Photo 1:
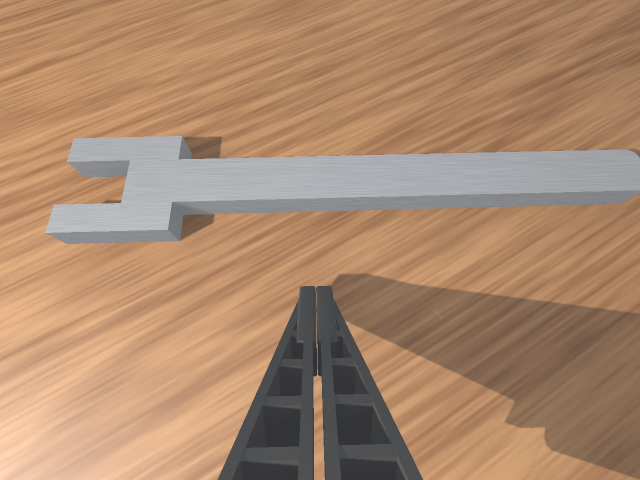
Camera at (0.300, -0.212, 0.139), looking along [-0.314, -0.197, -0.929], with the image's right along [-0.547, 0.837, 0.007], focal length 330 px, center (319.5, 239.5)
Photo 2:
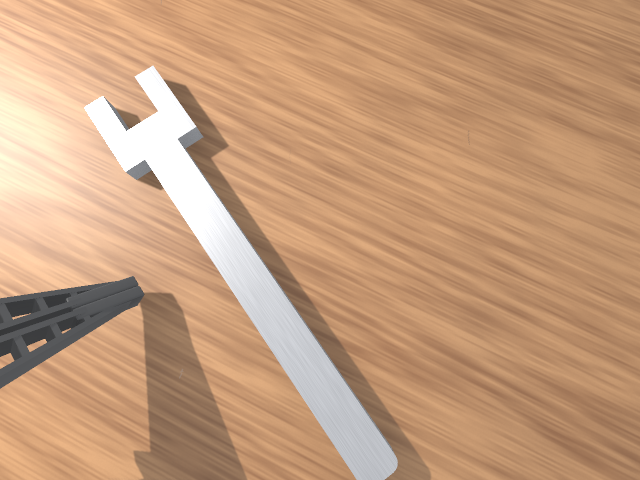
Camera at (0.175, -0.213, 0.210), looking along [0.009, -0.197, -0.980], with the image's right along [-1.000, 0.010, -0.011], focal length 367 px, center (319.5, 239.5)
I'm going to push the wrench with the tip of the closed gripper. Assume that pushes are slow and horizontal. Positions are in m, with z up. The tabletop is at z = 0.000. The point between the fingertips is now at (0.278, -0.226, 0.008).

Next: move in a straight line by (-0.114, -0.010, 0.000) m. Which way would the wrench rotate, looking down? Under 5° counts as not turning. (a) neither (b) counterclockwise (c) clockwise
b

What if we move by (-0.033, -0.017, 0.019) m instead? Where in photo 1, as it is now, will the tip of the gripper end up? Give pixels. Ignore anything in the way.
(326, 195)

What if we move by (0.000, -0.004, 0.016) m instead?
(306, 285)
